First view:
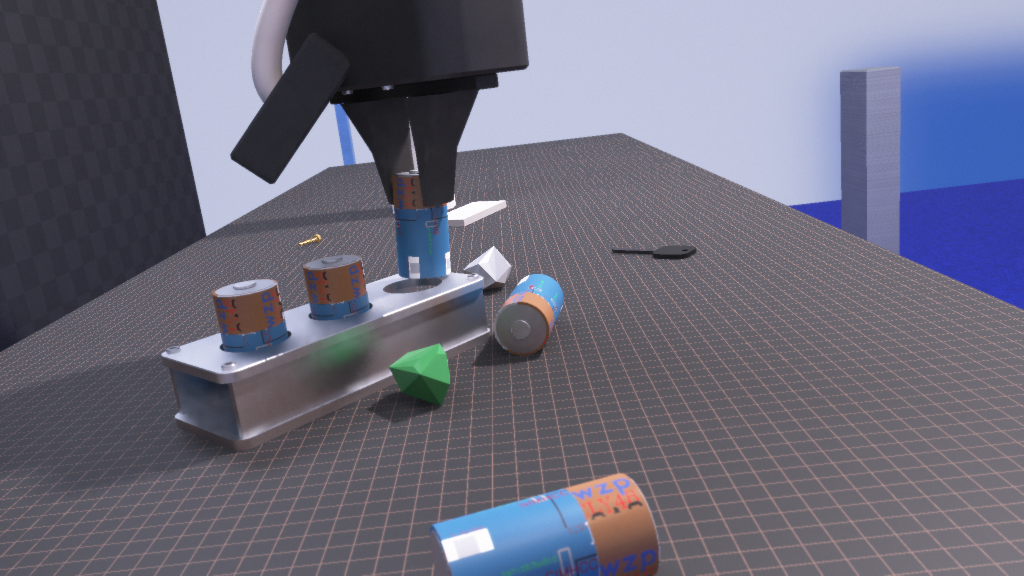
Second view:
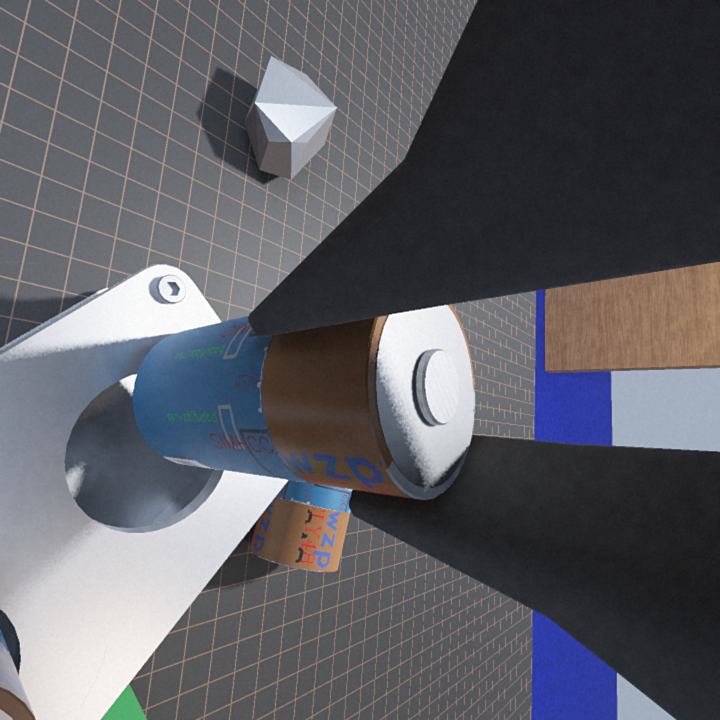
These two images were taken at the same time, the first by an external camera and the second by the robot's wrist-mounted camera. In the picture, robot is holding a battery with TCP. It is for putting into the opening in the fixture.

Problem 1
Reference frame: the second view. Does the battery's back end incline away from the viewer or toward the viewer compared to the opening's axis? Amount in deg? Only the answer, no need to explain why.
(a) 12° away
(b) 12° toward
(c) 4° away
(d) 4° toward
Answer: c

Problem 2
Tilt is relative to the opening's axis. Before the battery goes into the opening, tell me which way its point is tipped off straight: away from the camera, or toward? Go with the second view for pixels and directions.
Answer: Toward

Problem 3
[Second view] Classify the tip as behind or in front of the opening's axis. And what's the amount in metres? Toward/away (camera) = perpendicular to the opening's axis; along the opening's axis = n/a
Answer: behind, 0.0050 m

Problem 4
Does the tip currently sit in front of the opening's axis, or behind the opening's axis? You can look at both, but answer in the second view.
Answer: behind

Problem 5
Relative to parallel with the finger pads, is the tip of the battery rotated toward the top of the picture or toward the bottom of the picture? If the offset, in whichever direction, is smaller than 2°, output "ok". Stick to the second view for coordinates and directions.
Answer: ok

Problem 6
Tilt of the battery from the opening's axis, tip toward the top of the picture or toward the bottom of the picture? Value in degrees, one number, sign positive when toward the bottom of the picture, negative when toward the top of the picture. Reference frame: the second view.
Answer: 2

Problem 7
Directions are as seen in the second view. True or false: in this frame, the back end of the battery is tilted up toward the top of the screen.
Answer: True
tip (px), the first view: (424, 273)
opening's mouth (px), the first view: (412, 285)
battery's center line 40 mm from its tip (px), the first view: (419, 193)
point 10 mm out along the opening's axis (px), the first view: (409, 265)
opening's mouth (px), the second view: (158, 450)
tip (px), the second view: (201, 396)
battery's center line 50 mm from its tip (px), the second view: (433, 386)
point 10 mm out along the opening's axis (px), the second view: (183, 455)
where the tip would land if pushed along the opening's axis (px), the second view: (195, 396)
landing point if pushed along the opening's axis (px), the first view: (425, 278)

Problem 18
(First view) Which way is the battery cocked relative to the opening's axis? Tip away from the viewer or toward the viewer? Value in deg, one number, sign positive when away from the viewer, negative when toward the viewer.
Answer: -2

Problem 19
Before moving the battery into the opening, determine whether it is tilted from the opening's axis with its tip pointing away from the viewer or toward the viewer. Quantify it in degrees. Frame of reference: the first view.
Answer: toward, 2°

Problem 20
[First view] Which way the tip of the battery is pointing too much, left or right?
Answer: It points too much to the left.

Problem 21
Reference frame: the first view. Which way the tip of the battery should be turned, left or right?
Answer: It should be turned to the right.

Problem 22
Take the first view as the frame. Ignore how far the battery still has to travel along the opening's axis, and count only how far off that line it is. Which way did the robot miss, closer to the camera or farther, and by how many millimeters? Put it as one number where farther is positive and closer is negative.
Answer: +9.8 mm
